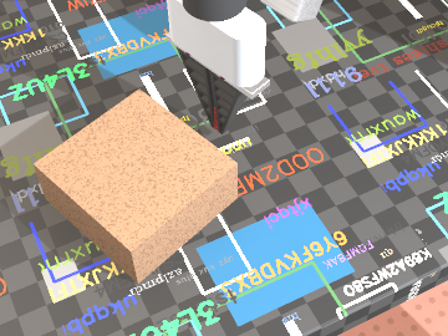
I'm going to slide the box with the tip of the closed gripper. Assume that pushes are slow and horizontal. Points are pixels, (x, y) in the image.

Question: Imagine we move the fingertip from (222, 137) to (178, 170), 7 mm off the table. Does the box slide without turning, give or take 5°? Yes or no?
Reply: Yes
